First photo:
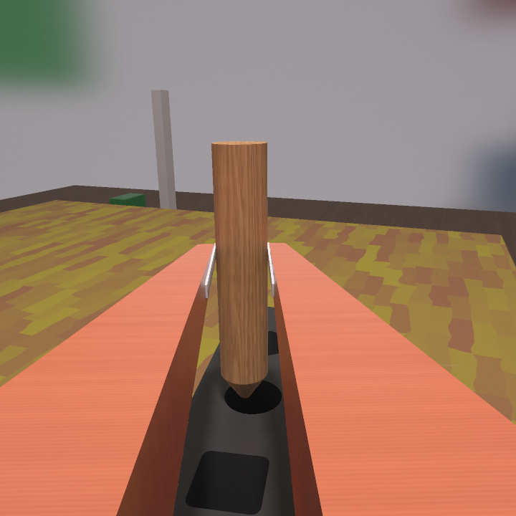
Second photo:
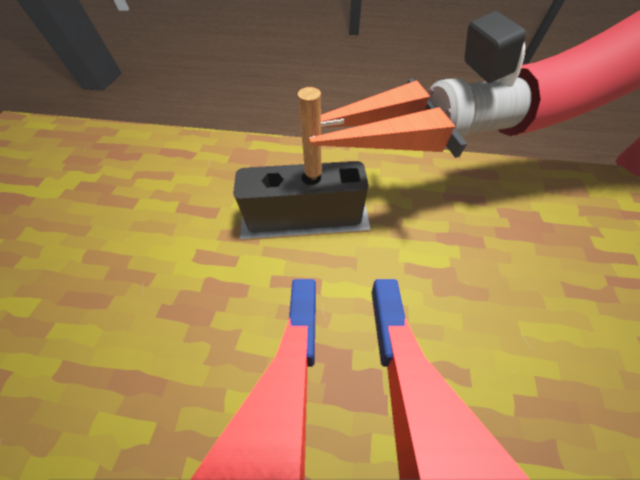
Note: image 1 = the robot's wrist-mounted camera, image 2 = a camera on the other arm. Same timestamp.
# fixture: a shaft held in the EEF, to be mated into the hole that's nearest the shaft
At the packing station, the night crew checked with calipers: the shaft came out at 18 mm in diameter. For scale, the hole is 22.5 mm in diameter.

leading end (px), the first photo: [244, 395]
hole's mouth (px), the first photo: [253, 395]
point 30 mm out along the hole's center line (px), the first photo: [252, 326]
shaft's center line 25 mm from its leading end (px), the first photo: [243, 337]
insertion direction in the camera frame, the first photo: [0.01, 0.95, 0.31]
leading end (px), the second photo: [313, 178]
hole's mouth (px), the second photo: [311, 177]
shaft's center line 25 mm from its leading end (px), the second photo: [312, 160]
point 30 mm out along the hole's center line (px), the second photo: [310, 156]
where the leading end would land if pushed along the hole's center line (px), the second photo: [313, 179]
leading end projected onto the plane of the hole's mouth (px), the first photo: [245, 398]

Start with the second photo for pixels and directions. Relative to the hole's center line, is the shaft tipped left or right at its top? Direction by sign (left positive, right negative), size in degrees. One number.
0

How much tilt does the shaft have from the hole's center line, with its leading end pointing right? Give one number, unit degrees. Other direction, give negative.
0

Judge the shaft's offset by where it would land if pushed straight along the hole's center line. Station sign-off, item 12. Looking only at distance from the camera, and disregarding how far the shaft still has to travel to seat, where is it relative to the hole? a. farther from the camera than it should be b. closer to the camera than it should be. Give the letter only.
b

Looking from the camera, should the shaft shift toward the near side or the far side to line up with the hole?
Far side
